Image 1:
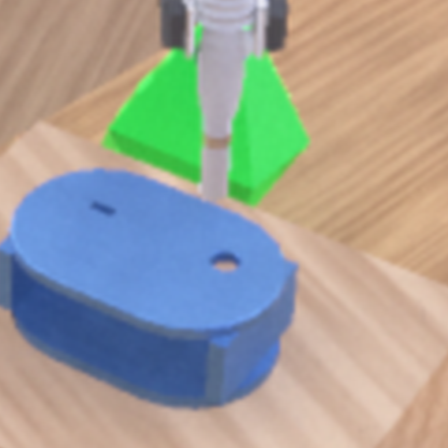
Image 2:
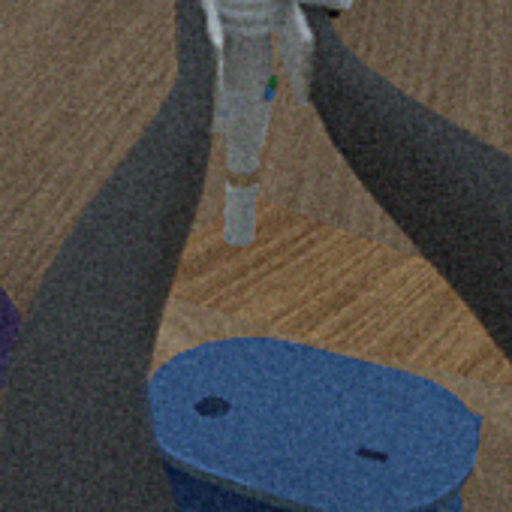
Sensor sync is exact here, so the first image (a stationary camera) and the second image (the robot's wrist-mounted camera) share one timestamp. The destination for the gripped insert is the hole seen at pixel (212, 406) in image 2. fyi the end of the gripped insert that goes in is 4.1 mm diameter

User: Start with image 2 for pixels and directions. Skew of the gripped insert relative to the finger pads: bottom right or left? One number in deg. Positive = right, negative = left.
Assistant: 0
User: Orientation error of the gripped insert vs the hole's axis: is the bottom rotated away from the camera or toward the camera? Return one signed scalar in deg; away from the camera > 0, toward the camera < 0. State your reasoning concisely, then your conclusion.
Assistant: If it were straight, the gripped insert would be seen about 56° from end-on
It's seen about 56° from end-on
Its upper end leans 56 - 56 = 0°
Answer: 0
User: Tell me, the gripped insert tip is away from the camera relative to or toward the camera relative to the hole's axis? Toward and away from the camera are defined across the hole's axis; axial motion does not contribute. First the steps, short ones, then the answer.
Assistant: Image 2: bottom at (238, 238), hole at (212, 406)
Image 1: bottom at (213, 192), hole at (225, 260)
Let g be the gap along the axis, d the offset away from image 2's camera, and s the offset to the right in image 2
s ≈ 2.2 mm
In image 2 it looks 24.1 mm out along the axis: 0.73 g + 0.69 d - 0.01 s = 24.1
In image 1 it looks 10.1 mm out along the axis: 0.76 g - 0.65 d + 0.02 s = 10.1
Solving: g = 22.6 mm, d = 11.0 mm
Answer: Away
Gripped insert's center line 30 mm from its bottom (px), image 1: (223, 33)
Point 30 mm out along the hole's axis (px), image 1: (235, 113)
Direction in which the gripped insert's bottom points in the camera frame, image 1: [0.00, 0.81, 0.58]
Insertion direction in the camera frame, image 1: [0.00, 0.81, 0.58]
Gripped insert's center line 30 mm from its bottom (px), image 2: (247, 47)
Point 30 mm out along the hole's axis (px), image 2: (221, 240)
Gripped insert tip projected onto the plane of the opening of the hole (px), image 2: (231, 358)
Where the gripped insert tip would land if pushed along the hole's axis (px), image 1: (206, 304)
